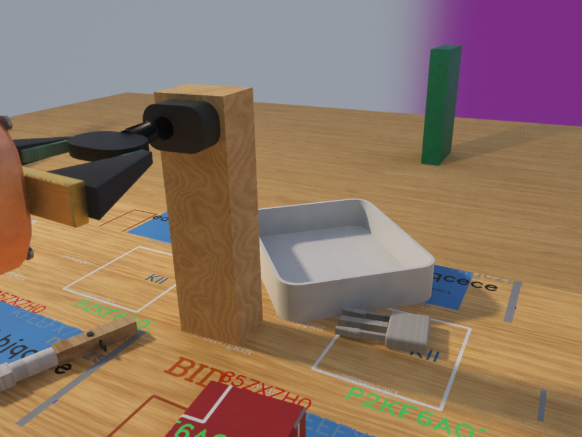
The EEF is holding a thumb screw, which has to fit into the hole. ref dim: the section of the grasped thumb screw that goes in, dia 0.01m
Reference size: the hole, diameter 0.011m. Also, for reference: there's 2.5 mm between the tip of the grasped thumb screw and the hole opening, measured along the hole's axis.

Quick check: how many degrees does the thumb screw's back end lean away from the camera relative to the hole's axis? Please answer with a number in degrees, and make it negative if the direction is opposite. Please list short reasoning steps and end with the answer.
Tip at [150, 131]
30 mm back along its center line: [105, 147]
If it were straight, that would be at [105, 146]
The difference has a component of 0.3 px further from the camera
At about 1.7 px/mm, that's 0.3 / 1.7 = 0.2 mm
Its back end leans asin(0.2 / 30) = 0° that way
Answer: 0
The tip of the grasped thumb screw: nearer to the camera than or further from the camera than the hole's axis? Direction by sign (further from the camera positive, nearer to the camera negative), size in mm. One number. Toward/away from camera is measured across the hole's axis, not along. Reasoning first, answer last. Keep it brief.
Tip at [150, 131], hole at [163, 128]
Gap along the axis ≈ 2.5 mm
Pushed straight in, it lands at [154, 130]
Its miss has a component of 9.3 px further from the camera
Scale that way ≈ 1.64 px/mm
Offset = 9.3 / 1.64 = 5.7 mm
Answer: +5.7
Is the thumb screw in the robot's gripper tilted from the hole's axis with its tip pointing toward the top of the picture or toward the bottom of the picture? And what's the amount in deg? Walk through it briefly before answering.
Tip at [150, 131]
30 mm back along its center line: [105, 147]
If it were straight, that would be at [105, 146]
The difference has a component of 1.2 px toward the bottom of the picture
At about 2.45 px/mm, that's 1.2 / 2.45 = 0.5 mm
Its back end leans asin(0.5 / 30) = 1° that way, so its tip points toward the top of the picture
Answer: 1 degree up
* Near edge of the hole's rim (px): [172, 125]
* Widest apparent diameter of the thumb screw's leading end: 21 px
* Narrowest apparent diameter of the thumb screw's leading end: 15 px
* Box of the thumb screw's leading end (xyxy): [142, 121, 159, 141]
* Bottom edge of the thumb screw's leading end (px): [154, 141]
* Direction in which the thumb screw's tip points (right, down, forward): [0.42, -0.38, 0.82]
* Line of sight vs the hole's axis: 40 degrees
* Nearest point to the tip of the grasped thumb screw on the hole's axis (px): [160, 129]
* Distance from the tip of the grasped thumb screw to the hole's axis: 5.7 mm
